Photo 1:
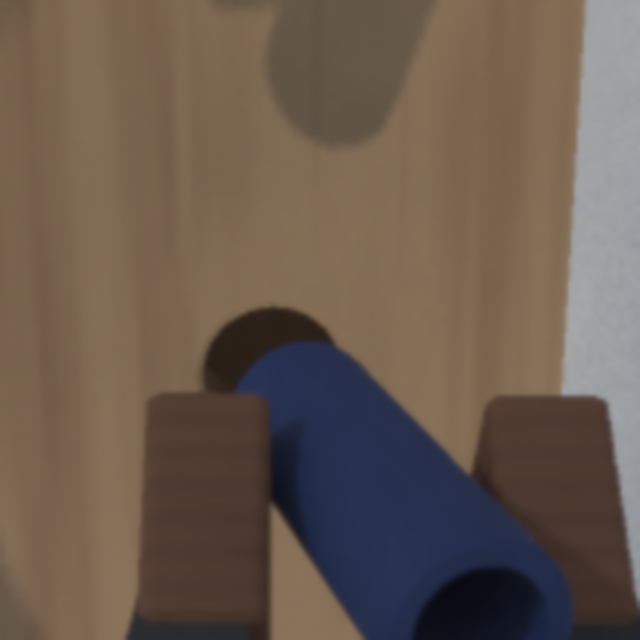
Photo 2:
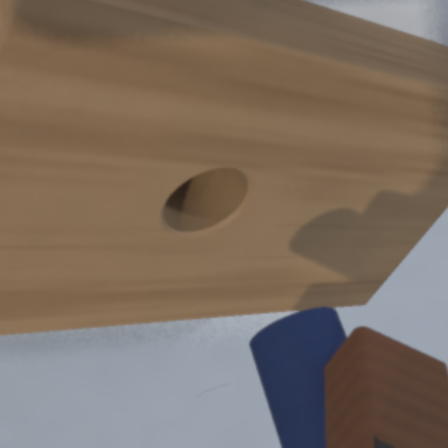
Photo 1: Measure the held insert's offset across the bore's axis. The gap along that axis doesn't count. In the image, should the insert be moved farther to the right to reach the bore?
No
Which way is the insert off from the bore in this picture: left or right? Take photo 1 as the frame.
right
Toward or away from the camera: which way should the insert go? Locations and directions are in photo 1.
Away from the camera
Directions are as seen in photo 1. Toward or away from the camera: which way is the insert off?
Toward the camera
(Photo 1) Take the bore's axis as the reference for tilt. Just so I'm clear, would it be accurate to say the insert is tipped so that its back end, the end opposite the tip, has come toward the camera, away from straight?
No
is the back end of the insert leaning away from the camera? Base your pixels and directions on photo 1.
yes
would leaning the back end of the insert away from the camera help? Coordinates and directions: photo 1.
no
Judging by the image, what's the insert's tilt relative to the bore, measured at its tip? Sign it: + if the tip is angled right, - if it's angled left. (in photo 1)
-10°
